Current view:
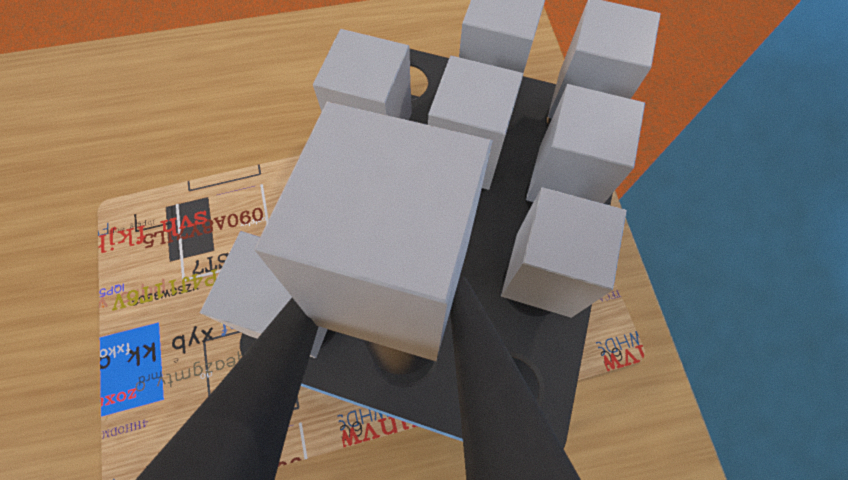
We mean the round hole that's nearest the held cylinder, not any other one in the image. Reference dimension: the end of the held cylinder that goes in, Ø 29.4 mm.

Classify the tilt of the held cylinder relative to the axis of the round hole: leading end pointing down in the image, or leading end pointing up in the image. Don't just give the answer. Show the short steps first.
Leading end at (401, 338)
50 mm back along its center line: (396, 302)
If it were straight, that would be at (395, 313)
The difference has a component of 11.1 px up in the image
At about 3.09 px/mm, that's 11.1 / 3.09 = 3.6 mm
Its top leans asin(3.6 / 50) = 4° that way, so its leading end points down in the image
So: Down
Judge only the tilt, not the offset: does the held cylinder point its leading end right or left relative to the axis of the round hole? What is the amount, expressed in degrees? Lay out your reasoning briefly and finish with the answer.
Leading end at (401, 338)
50 mm back along its center line: (396, 302)
If it were straight, that would be at (395, 313)
The difference has a component of 1.2 px right
At about 3.13 px/mm, that's 1.2 / 3.13 = 0.4 mm
Its top leans asin(0.4 / 50) = 0° that way
So: 0°
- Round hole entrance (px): (405, 352)
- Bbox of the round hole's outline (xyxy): [375, 323, 434, 383]
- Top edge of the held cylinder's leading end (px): (402, 305)
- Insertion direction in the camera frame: [0.01, 0.35, 0.94]
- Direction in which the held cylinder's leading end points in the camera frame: [0.00, 0.42, 0.91]
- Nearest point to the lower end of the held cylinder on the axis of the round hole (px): (401, 338)
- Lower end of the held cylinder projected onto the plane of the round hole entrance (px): (405, 352)
